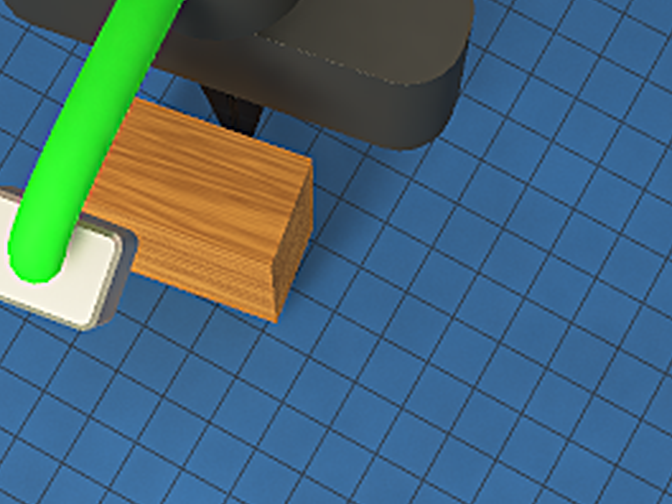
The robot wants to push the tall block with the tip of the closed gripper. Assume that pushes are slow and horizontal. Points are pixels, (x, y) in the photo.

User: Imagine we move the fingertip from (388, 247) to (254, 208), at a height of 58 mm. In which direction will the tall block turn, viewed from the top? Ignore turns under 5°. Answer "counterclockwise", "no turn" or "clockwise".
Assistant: no turn
